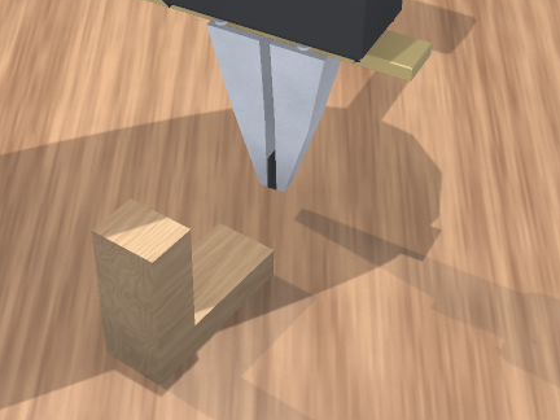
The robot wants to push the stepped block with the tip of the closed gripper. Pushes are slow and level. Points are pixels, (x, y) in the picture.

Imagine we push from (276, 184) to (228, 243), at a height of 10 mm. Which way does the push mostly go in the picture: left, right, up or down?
down

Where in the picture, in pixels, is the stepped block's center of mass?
(169, 290)

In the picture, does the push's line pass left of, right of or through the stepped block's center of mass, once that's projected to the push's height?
Through it

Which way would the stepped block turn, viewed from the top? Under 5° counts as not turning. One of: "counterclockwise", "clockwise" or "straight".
straight
